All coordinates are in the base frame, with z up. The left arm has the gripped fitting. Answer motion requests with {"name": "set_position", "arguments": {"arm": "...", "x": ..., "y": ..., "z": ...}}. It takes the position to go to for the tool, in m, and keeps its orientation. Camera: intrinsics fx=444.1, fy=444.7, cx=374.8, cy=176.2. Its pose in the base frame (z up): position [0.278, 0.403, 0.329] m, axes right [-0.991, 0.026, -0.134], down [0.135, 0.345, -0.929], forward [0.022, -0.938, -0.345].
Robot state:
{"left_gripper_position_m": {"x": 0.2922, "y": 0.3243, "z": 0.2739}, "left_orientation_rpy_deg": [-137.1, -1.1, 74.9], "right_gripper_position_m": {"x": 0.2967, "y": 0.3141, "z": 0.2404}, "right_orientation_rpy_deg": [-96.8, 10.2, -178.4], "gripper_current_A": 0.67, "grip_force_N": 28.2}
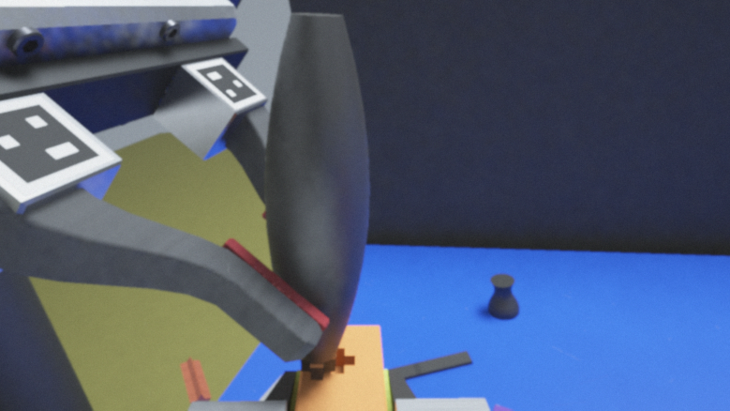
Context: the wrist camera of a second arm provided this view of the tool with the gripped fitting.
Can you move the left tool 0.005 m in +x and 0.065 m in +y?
{"name": "set_position", "arguments": {"arm": "left", "x": 0.2972, "y": 0.3893, "z": 0.2739}}
